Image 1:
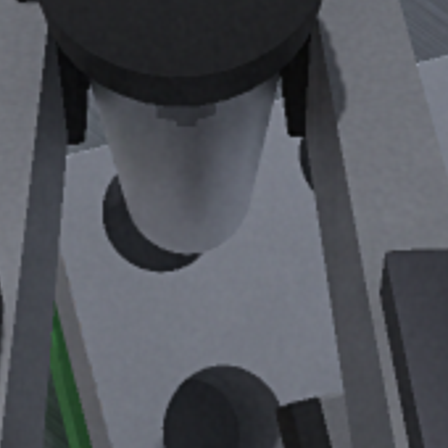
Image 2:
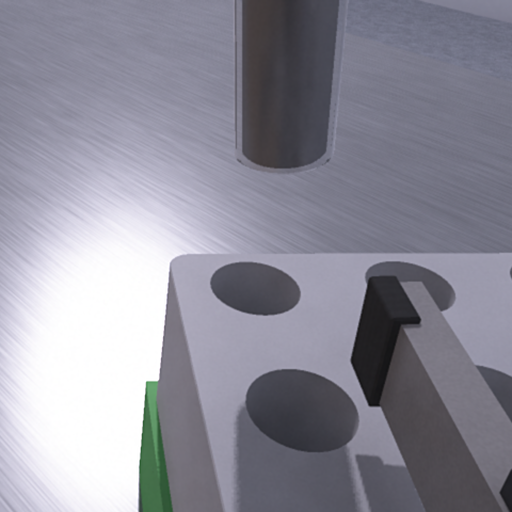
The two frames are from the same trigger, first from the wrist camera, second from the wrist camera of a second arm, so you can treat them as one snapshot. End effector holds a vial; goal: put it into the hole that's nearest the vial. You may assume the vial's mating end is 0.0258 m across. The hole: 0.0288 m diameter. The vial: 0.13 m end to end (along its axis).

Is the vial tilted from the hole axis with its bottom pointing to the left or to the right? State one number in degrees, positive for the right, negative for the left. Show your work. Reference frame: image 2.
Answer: Bottom at [283, 155]
30 mm back along its center line: [288, 36]
If it were straight, that would be at [308, 36]
The difference has a component of 19.3 px to the left
At about 4.27 px/mm, that's 19.3 / 4.27 = 4.5 mm
Its upper end leans asin(4.5 / 30) = 9° that way, so its bottom points to the right
=> 9

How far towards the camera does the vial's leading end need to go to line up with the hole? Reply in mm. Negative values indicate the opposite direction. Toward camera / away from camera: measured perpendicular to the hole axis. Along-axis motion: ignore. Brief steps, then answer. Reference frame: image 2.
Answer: Image 2: bottom at [283, 155], hole at [255, 287]
Image 1: bottom at [188, 190], hole at [160, 212]
Let g be the gap along the axis, d the offset away from image 2's camera, and s the offset to the right in image 2
s ≈ 0.2 mm
In image 2 it looks 35.8 mm out along the axis: 0.82 g + 0.57 d = 35.8
In image 1 it looks 6.7 mm out along the axis: 0.22 g + 0.85 d + 0.48 s = 6.7
Solving: g = 46.7 mm, d = -4.3 mm
=> -4.3
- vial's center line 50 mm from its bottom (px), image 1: [186, 129]
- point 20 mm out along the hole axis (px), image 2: [266, 233]
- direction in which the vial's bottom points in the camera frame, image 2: [0.09, 0.79, 0.61]
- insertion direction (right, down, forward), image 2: [-0.06, 0.78, 0.63]
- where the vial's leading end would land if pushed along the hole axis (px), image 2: [254, 295]
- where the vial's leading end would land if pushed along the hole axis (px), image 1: [160, 230]
